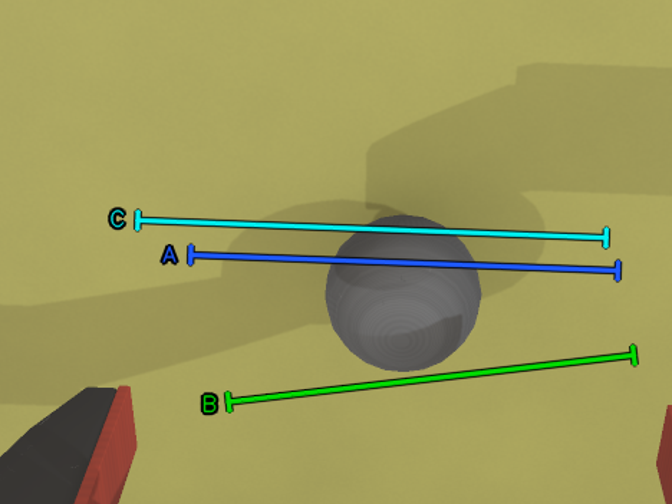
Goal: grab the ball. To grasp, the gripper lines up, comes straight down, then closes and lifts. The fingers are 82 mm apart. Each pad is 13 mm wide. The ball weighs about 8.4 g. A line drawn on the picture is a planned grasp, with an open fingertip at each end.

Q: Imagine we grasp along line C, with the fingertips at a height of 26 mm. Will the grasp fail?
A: Yes.
